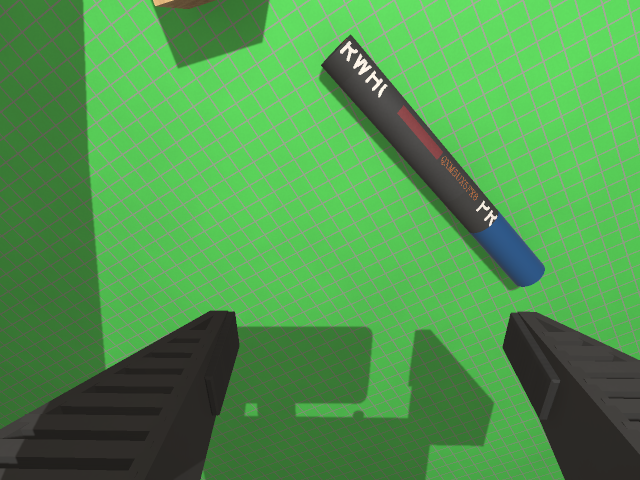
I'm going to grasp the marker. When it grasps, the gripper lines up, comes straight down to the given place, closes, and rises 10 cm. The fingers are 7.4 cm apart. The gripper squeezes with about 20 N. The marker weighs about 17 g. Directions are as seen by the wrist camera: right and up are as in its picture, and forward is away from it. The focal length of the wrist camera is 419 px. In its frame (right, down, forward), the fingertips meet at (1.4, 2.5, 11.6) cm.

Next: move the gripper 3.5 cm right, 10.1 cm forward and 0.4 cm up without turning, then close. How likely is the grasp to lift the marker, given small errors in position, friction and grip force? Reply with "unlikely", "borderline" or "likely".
unlikely

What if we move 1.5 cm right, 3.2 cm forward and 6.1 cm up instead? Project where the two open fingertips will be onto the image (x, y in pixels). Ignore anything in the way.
(298, 137) and (508, 135)

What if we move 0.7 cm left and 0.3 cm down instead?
(213, 337) and (481, 339)
